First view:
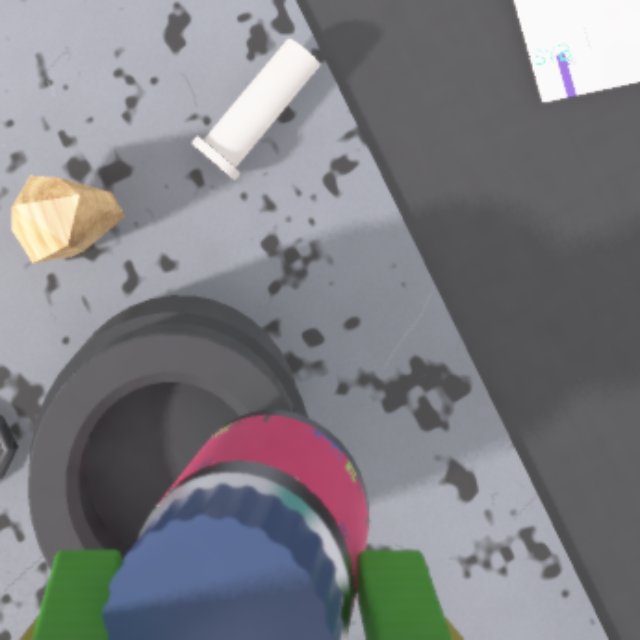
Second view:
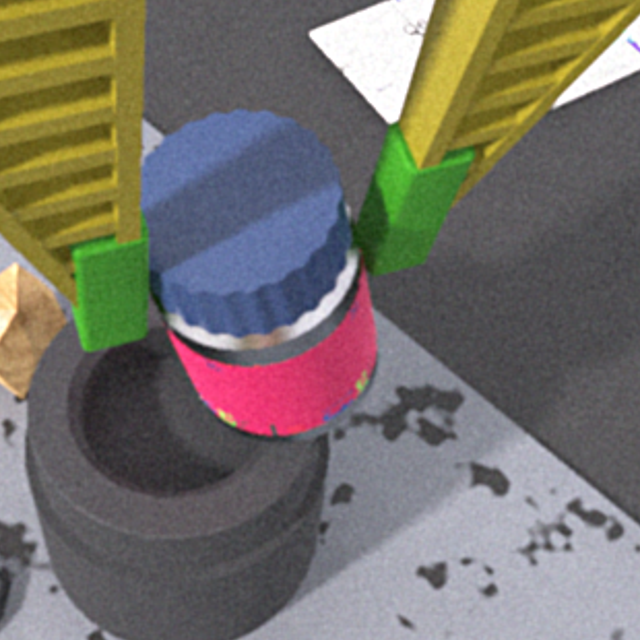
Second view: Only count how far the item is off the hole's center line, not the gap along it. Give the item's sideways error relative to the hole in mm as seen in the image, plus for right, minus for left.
+19 mm
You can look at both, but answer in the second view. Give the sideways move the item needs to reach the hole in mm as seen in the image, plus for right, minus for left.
-19 mm
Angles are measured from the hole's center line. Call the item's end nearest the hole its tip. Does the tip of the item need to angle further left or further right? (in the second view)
Further left
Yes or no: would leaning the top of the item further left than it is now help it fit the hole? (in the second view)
no
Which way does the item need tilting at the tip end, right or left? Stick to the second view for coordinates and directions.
Left
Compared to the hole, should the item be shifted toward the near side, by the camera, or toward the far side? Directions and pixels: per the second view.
Toward the near side, 4 mm.
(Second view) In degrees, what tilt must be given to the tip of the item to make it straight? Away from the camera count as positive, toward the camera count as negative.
-7°
